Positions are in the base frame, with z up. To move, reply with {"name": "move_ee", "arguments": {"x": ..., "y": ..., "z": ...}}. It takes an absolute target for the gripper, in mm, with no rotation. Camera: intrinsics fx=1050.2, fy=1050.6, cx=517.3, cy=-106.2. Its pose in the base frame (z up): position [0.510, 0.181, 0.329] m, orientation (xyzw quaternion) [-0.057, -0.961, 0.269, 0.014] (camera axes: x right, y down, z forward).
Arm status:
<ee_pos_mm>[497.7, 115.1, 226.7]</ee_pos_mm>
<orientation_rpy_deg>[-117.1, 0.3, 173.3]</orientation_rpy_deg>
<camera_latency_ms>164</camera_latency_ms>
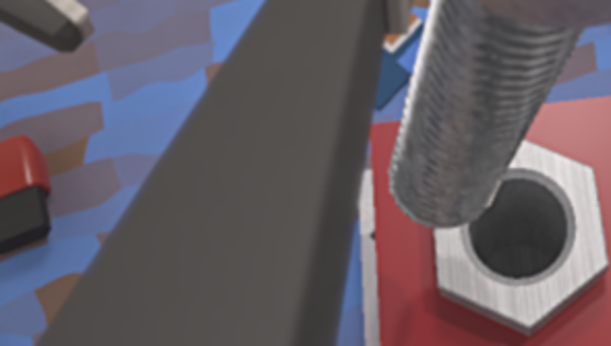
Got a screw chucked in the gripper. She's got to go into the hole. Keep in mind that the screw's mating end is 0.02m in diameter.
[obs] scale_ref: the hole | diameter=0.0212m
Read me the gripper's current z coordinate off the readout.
226.7 mm
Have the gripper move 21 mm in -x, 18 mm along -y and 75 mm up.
{"name": "move_ee", "arguments": {"x": 476.7, "y": 97.1, "z": 301.7}}
